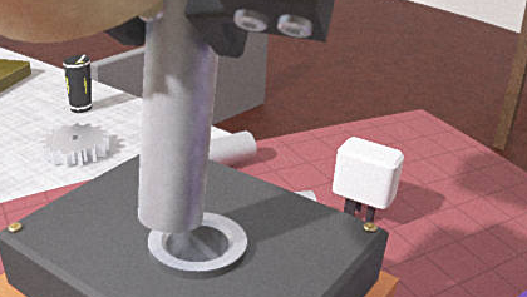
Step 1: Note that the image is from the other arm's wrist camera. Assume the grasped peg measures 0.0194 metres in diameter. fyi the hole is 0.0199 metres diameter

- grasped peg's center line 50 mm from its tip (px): (181, 51)
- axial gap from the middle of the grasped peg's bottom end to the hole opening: 10 mm
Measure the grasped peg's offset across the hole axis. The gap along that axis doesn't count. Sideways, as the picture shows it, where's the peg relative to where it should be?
Too far left
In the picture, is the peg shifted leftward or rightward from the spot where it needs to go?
It's shifted leftward.
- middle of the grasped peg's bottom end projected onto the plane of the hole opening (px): (171, 242)
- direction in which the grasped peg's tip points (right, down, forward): [-0.10, 0.84, 0.53]
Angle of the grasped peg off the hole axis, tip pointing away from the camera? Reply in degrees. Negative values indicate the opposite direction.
-5
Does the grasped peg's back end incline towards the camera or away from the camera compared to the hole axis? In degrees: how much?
away, 5 degrees
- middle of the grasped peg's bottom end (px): (170, 216)
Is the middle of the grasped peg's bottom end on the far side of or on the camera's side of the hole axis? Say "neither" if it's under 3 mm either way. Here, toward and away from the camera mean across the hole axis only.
neither
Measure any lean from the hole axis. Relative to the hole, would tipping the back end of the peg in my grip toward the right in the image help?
No
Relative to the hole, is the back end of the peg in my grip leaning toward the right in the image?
Yes
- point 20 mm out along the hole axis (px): (197, 184)
